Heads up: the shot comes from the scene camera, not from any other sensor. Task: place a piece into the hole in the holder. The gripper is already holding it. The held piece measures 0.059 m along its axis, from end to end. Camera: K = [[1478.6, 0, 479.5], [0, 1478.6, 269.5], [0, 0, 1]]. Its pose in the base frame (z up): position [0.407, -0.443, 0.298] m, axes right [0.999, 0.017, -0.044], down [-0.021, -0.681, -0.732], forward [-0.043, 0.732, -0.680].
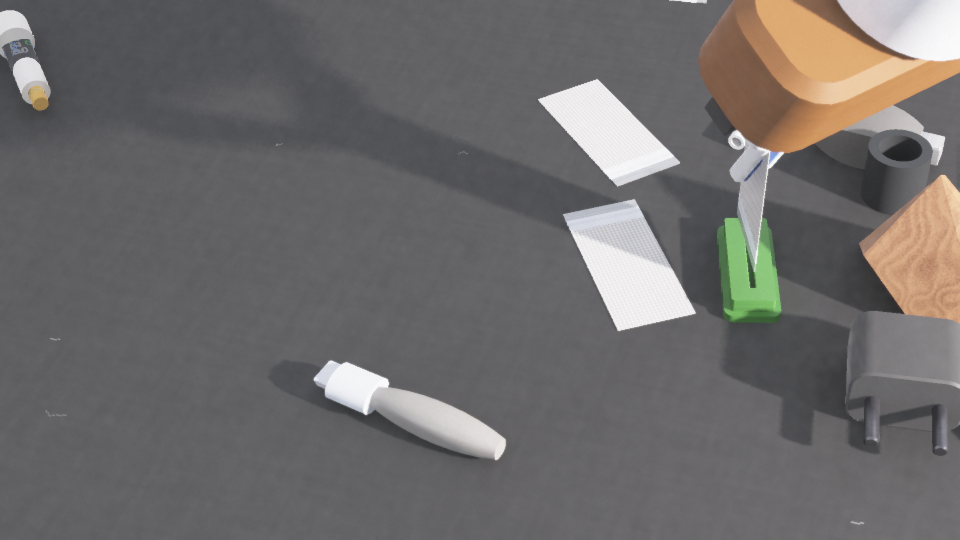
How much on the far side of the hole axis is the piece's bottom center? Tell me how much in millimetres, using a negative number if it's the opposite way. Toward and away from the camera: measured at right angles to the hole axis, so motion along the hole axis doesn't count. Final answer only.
0.5
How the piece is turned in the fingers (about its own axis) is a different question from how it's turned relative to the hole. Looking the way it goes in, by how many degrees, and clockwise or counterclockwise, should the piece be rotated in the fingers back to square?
It should be rotated 30° counterclockwise back to square.
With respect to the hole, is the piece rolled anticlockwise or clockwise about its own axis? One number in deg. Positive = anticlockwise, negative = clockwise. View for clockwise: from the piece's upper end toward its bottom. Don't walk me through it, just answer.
8
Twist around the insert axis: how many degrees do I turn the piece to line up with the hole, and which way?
8°, clockwise
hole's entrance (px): (749, 258)
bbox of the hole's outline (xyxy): [744, 230, 755, 287]
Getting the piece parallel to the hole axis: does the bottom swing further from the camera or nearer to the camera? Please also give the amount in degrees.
nearer, 5°
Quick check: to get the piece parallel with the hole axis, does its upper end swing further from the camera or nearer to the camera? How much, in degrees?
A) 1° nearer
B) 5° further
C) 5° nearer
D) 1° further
B
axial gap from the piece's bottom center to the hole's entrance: 6.4 mm
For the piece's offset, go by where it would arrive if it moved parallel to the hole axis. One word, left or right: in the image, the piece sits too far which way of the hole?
left
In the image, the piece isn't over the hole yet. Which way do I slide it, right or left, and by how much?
Right, 1.8 mm
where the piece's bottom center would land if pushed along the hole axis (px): (744, 256)
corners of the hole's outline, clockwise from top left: (744, 230), (749, 230), (755, 287), (749, 287)
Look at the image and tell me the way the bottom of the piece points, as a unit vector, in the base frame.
[0.01, 0.09, -1.00]
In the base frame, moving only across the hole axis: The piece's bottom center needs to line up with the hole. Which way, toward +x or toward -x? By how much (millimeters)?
+x, 1.6 mm
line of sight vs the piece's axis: 44°
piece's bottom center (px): (745, 242)
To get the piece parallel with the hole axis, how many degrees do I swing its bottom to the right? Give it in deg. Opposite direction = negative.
1
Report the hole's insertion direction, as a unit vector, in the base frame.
[0.00, 0.00, -1.00]
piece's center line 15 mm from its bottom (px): (749, 209)
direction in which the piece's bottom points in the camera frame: [0.05, 0.67, 0.74]
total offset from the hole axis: 1.8 mm
